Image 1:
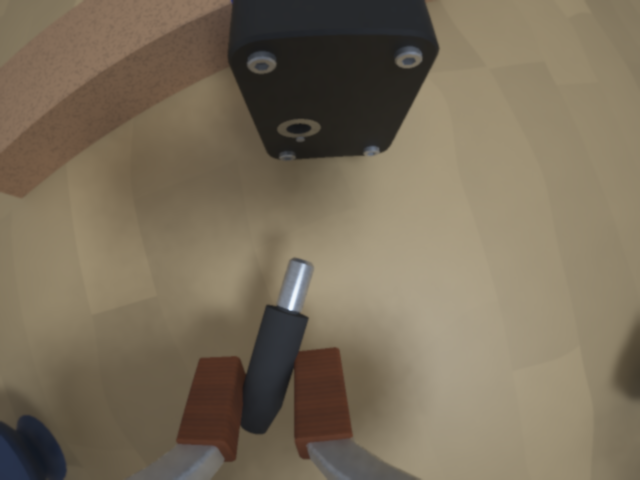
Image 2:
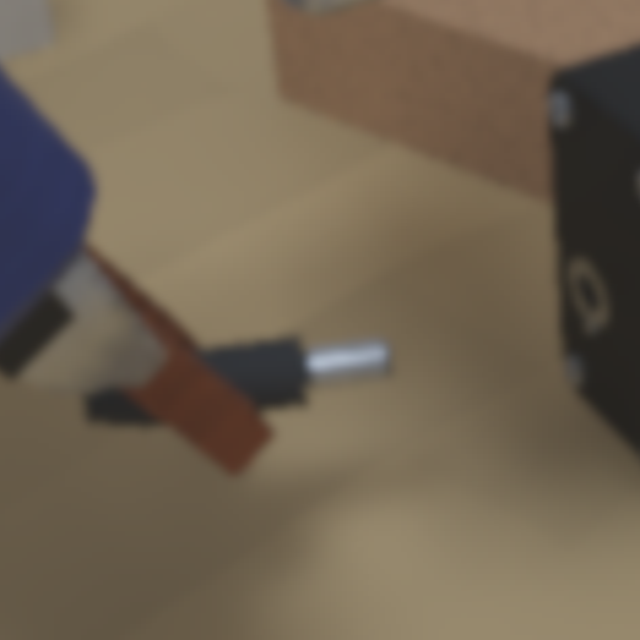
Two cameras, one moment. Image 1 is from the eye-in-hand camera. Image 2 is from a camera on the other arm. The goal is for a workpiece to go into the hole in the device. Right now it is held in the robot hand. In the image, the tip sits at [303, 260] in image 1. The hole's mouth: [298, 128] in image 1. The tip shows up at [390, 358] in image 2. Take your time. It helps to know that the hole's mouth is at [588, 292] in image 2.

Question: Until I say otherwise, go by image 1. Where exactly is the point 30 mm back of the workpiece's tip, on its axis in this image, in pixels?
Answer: [262, 394]

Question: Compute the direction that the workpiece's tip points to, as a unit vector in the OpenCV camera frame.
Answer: [0.29, -0.95, 0.12]

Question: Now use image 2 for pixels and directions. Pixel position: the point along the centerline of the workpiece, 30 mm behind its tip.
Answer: [153, 390]

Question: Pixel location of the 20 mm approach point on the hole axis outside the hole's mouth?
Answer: [458, 343]

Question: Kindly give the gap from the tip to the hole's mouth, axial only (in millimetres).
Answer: 29.4 mm

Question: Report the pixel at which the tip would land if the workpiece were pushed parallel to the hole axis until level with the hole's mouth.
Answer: [586, 283]

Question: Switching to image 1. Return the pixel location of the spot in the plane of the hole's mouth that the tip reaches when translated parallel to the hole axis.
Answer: [295, 126]

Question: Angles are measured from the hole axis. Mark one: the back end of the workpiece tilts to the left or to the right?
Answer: left

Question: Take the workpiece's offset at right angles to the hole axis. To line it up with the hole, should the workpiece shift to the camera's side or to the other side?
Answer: the other side

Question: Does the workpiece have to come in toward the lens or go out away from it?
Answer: out

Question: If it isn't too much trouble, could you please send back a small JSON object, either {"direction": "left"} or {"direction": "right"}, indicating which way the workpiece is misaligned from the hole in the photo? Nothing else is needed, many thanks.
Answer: {"direction": "left"}

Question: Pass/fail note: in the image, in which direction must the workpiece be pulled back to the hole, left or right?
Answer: Right
